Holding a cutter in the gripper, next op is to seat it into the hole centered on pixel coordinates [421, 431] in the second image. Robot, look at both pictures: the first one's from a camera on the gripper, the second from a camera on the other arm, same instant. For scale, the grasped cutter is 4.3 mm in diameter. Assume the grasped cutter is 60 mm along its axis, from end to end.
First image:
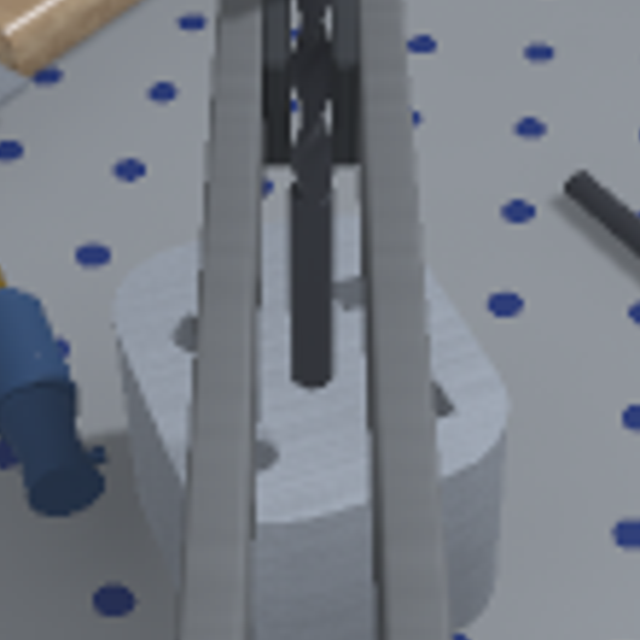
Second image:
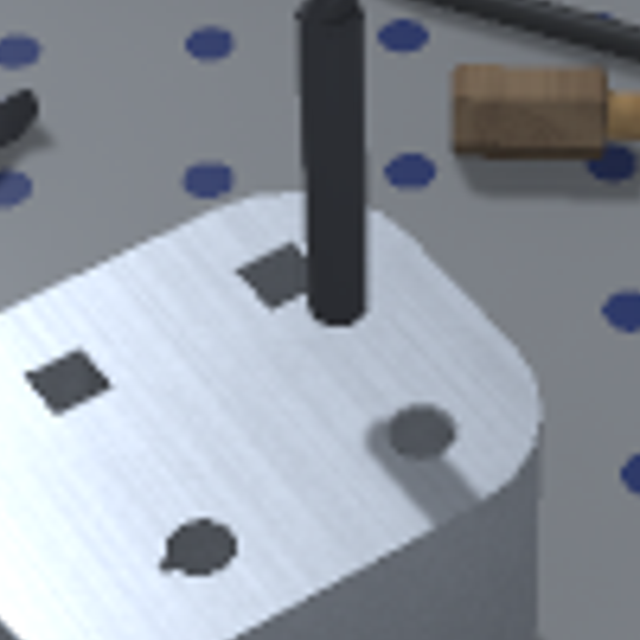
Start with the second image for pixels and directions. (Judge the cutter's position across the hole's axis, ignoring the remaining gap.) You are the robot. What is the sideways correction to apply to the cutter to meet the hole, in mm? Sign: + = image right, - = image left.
+5.4 mm

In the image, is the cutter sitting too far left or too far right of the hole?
Left

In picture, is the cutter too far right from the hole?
No

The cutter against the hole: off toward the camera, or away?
away
